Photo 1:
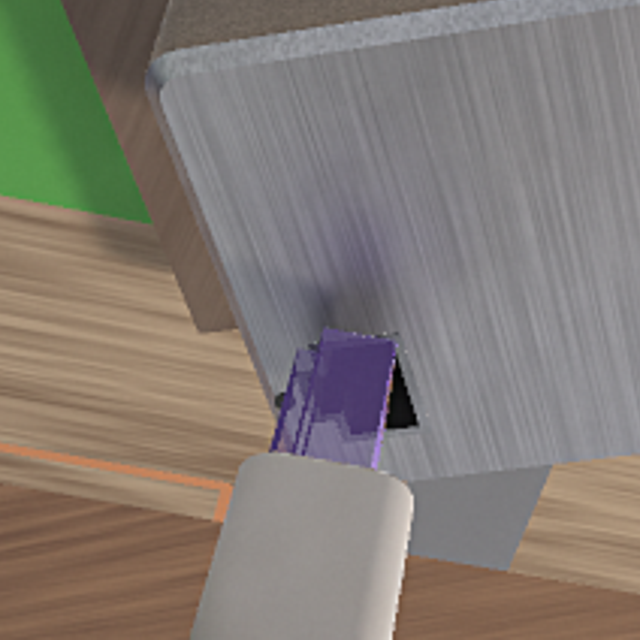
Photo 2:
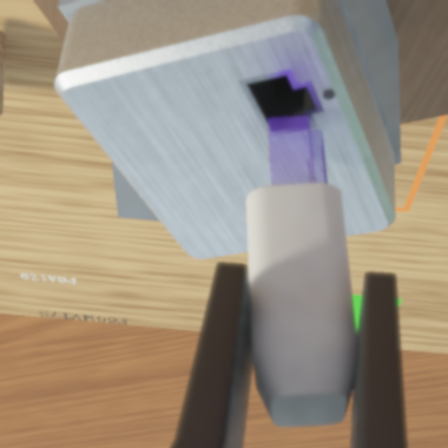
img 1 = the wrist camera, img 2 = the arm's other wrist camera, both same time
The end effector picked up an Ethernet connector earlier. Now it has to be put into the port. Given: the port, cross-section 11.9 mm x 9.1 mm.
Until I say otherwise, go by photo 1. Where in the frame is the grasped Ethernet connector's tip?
[355, 375]
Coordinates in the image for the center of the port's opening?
[371, 388]
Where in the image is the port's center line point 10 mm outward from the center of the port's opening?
[363, 477]
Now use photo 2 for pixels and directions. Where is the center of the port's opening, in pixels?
[279, 104]
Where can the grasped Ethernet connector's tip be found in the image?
[288, 140]
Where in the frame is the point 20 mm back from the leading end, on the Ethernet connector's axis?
[296, 239]
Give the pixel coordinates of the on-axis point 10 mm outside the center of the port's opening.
[275, 152]
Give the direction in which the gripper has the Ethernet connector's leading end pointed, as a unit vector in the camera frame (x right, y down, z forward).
[-0.05, -0.87, 0.50]
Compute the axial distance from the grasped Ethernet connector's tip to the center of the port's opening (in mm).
3.1
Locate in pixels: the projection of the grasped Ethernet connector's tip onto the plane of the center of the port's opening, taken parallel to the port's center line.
[289, 126]
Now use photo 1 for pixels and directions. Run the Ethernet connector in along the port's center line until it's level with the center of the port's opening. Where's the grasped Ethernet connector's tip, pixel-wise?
[358, 349]
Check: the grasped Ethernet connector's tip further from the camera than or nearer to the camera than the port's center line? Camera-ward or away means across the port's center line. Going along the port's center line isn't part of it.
Nearer
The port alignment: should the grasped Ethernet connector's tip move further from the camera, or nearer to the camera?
Further
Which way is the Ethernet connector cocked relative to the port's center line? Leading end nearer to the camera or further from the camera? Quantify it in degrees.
0.8° nearer
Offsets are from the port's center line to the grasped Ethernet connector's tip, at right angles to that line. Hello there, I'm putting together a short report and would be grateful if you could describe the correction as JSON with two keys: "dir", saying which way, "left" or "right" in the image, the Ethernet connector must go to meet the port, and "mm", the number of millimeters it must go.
{"dir": "right", "mm": 1.5}
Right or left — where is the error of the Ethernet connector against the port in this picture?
Left
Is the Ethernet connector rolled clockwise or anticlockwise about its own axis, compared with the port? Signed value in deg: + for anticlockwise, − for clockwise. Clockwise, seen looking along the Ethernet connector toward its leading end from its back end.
-18.3
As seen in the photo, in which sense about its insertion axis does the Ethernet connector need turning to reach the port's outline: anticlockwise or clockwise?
anticlockwise
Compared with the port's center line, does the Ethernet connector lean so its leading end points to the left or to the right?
Right
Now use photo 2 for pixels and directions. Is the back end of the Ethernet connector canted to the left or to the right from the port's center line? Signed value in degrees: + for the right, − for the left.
5.7
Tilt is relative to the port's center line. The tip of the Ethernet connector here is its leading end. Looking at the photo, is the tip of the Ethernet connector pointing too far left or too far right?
It's pointing too far left.
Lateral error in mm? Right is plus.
2.0 mm
